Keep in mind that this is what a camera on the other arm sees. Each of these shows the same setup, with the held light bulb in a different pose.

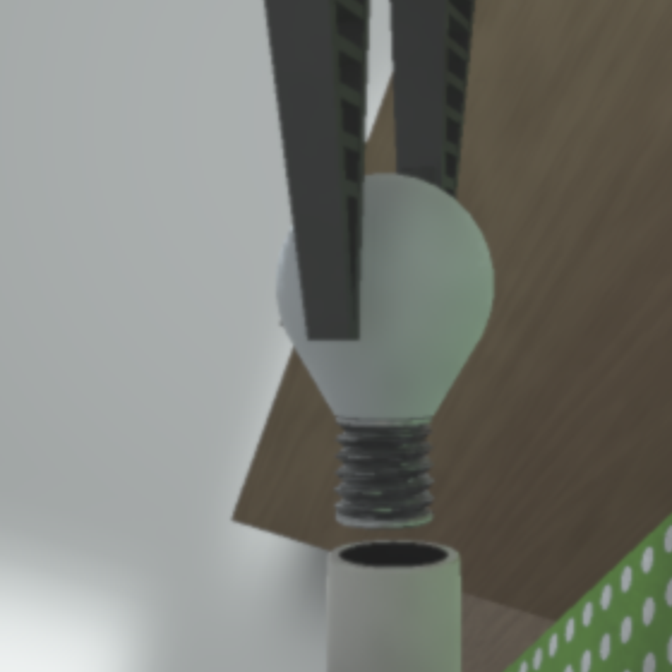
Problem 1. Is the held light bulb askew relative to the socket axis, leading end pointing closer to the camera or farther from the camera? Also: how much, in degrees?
0.0°
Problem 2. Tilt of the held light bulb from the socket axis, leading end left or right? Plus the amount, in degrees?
0.0°
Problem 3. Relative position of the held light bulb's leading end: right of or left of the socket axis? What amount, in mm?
1.5 mm left
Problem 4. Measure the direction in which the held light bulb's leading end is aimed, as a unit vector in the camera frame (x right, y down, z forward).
[0.00, 0.98, -0.20]

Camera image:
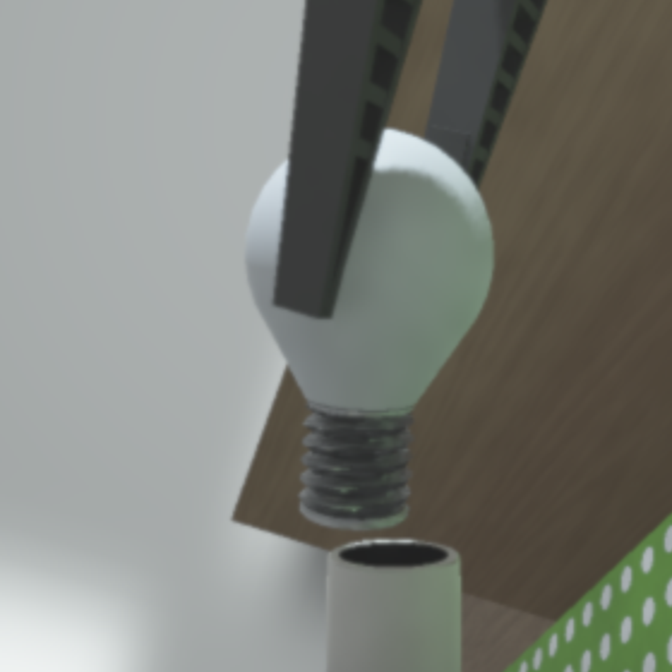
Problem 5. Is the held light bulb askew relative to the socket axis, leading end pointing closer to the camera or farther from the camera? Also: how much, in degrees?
6.9° farther
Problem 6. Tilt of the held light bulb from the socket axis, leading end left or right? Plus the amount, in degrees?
3.3° left
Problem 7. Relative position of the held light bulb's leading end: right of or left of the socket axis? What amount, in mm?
6.3 mm left
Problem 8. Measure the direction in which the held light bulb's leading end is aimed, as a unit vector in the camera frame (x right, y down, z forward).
[-0.06, 0.99, -0.08]

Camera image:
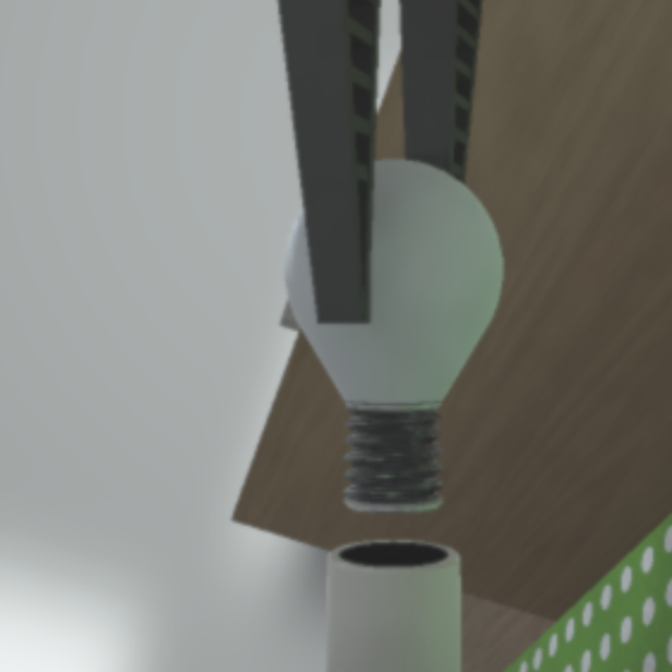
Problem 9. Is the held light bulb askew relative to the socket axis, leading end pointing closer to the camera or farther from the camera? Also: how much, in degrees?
0.0°
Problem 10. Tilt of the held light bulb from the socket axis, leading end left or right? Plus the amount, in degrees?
0.0°
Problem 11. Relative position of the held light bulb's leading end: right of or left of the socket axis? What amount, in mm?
0.0 mm
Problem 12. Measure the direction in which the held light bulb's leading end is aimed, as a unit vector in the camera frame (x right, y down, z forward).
[0.00, 0.98, -0.20]

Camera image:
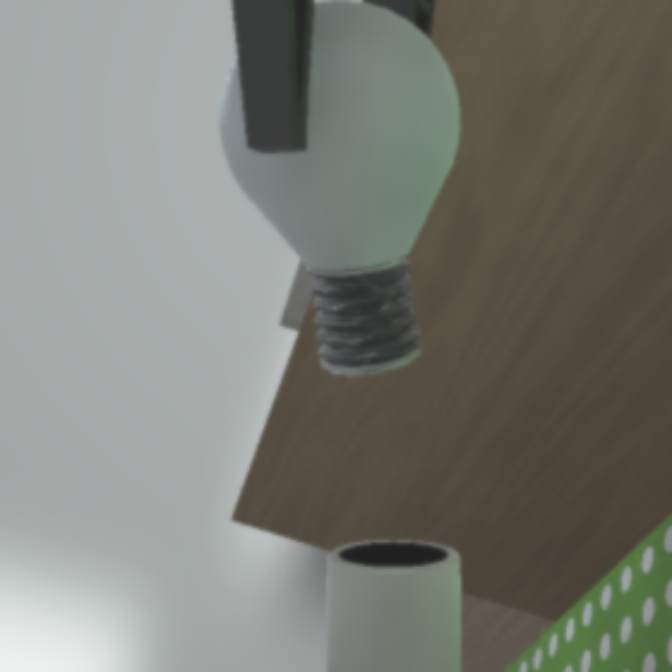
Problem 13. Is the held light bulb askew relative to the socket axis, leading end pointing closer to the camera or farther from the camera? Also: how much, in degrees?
16.4° farther
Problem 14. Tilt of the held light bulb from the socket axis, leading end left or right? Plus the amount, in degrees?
7.2° right
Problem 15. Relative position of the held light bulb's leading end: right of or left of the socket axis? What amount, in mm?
3.7 mm left
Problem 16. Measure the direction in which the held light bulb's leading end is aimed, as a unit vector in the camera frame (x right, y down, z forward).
[0.12, 0.99, 0.09]

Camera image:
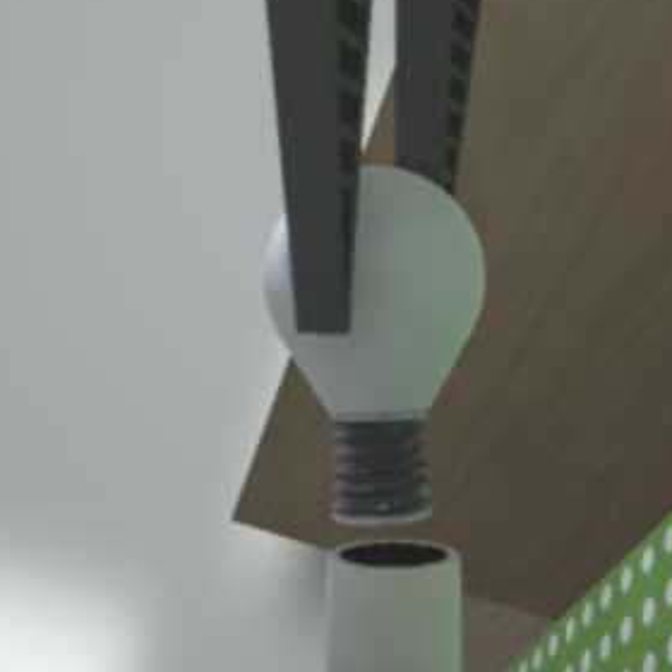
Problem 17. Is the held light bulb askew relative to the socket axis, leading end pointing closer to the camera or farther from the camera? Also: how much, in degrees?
0.9° closer
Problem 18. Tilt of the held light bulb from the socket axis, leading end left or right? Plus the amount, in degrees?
2.2° right
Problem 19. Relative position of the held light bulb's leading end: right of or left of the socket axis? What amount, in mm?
1.8 mm left
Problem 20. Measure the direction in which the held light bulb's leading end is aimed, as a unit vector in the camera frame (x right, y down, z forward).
[0.04, 0.98, -0.21]

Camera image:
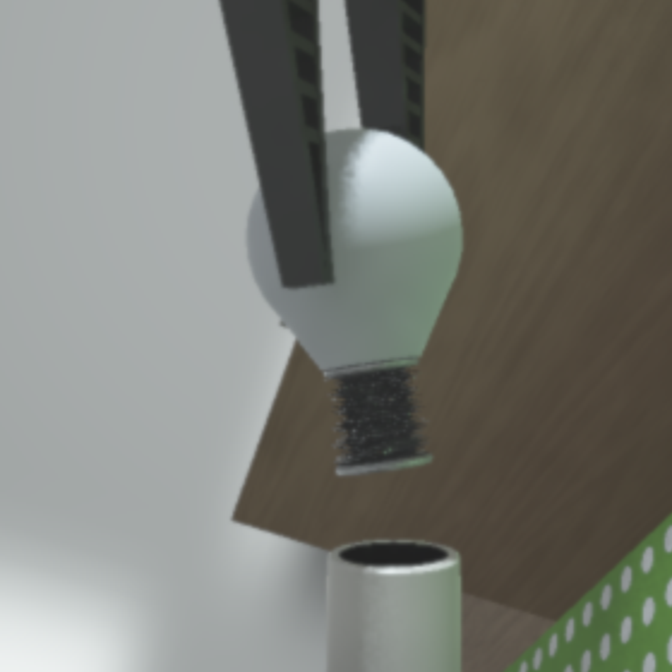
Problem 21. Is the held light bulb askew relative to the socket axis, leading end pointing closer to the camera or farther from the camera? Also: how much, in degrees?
4.0° closer
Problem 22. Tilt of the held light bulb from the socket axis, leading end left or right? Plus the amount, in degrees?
8.1° right
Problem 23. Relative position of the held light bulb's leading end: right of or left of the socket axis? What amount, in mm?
1.4 mm left
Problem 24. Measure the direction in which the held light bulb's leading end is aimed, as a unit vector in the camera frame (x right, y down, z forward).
[0.14, 0.95, -0.26]

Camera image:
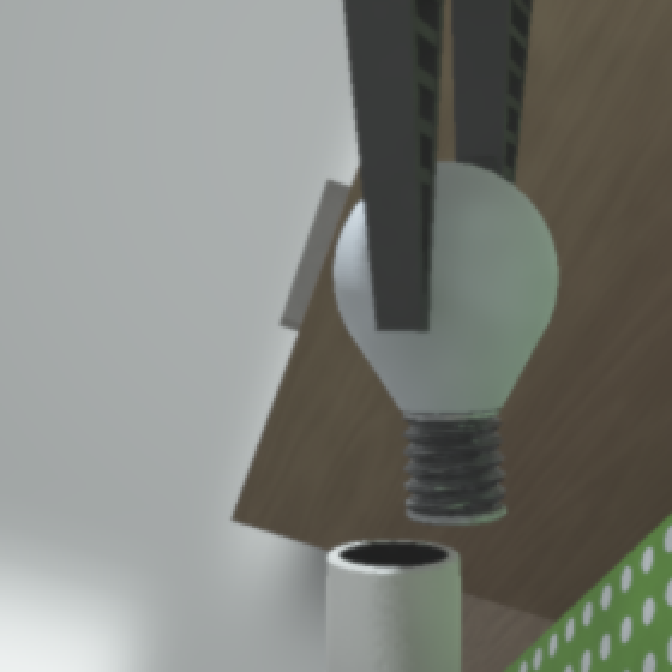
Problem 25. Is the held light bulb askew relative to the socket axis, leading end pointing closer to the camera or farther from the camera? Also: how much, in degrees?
1.2° farther
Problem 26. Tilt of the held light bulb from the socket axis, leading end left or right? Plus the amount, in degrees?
2.1° right
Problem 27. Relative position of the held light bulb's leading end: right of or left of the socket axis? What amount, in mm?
10.4 mm right
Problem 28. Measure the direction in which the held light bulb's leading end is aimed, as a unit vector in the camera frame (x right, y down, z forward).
[0.04, 0.98, -0.18]

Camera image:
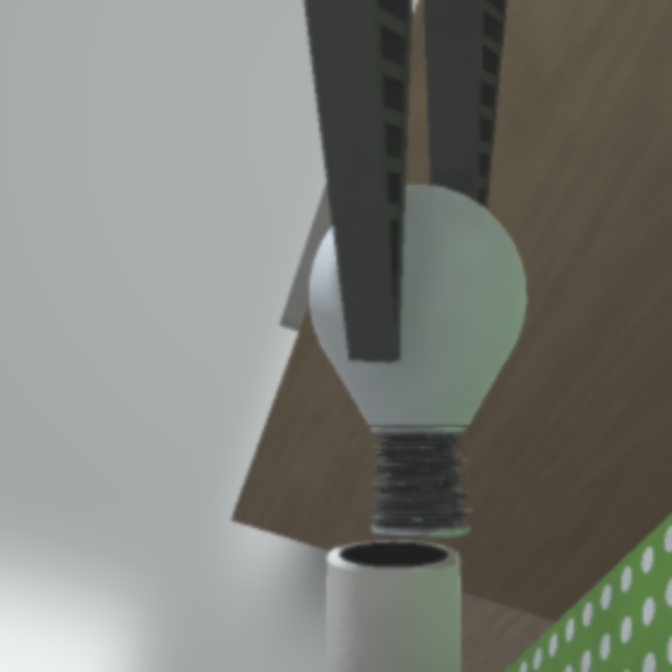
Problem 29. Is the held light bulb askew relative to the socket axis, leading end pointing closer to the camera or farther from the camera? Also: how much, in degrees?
5.2° closer
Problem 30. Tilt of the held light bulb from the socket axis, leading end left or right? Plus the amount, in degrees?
0.3° right
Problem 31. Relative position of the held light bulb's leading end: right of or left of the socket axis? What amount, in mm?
4.4 mm right
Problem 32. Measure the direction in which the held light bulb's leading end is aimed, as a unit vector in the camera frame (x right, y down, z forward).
[0.00, 0.96, -0.29]
